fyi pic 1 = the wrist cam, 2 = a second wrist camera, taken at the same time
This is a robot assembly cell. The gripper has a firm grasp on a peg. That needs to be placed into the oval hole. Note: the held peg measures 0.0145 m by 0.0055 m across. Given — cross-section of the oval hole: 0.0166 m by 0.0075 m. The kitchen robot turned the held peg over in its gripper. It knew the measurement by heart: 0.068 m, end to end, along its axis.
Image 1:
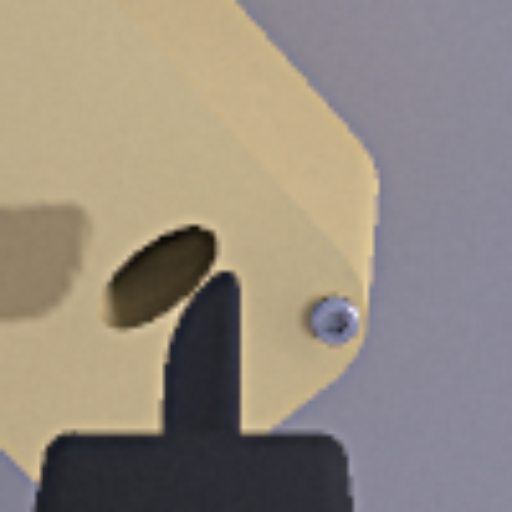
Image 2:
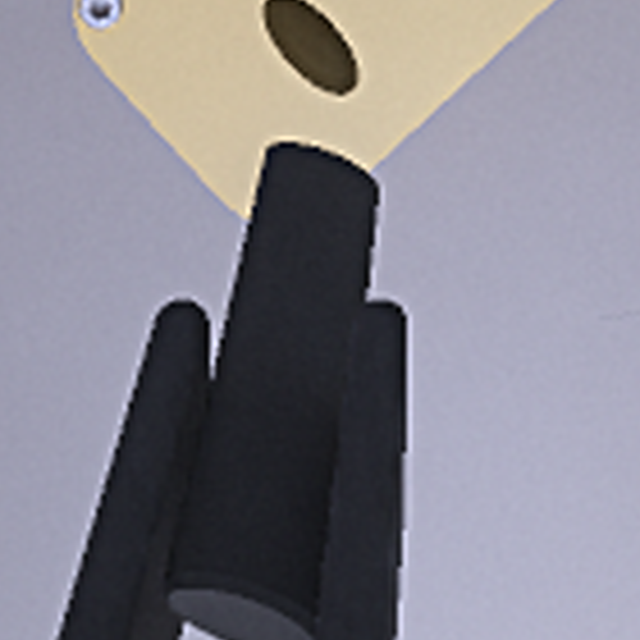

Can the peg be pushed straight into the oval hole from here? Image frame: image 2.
No. Swing the peg's rear end 2 degrees right and 6 degrees towards the camera, pivoting on its tip. Twist it 25 degrees clockwise, as seen from its rear end. Move the peg 3.2 mm left and 7.0 mm towards the camera. Then push it straight in.
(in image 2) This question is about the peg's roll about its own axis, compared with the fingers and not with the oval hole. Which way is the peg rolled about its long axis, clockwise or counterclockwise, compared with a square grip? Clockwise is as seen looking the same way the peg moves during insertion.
clockwise
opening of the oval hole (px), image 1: (157, 278)
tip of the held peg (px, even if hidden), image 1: (202, 329)
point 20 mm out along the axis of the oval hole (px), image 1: (131, 348)
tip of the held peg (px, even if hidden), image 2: (323, 168)
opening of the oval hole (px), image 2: (311, 44)
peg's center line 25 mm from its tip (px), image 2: (300, 296)
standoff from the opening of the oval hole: 20.5 mm
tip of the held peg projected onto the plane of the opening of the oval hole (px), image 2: (329, 100)
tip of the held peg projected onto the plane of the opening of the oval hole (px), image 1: (223, 259)
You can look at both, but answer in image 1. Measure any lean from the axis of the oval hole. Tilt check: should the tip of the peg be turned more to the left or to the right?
right
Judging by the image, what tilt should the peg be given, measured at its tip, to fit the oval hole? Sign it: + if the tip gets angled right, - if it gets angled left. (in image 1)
6°
